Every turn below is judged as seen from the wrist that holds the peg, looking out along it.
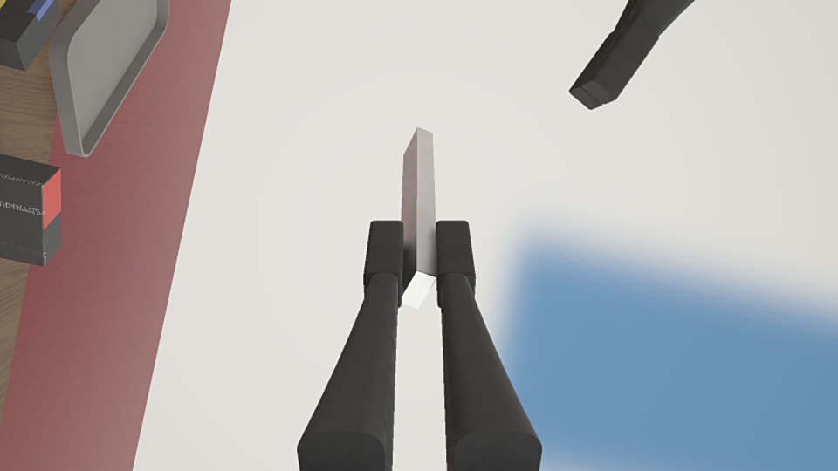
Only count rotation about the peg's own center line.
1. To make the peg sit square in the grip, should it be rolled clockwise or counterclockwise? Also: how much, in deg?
Counterclockwise, 24.3°
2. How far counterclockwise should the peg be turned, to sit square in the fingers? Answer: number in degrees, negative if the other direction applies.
24.3
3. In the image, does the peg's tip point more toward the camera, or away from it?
Away
